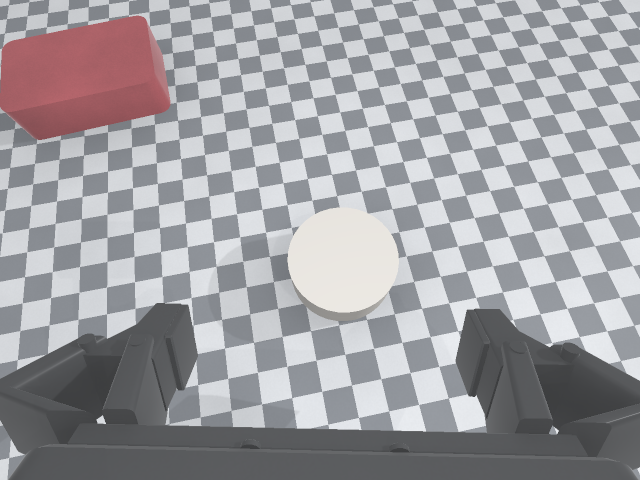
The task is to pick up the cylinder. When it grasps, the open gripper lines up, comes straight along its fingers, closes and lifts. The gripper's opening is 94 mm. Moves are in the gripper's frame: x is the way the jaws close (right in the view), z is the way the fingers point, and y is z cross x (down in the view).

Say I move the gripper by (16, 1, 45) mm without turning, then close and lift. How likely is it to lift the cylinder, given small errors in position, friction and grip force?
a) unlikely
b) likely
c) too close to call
b
